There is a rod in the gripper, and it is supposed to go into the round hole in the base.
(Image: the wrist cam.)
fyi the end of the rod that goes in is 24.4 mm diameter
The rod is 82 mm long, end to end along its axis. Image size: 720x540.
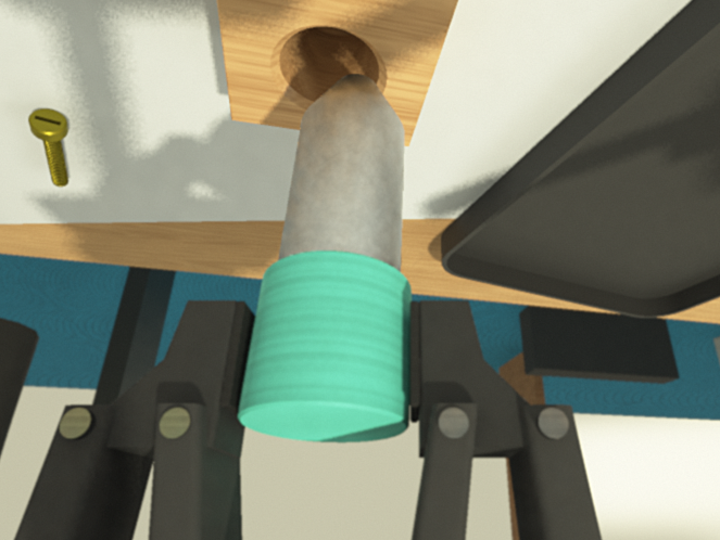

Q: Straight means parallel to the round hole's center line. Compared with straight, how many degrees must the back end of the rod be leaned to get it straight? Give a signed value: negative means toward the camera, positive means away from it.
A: +3°
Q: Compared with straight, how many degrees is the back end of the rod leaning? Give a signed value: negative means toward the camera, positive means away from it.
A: -3°
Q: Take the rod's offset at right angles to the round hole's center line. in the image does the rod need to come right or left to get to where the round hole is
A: left
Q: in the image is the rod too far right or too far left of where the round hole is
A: too far right
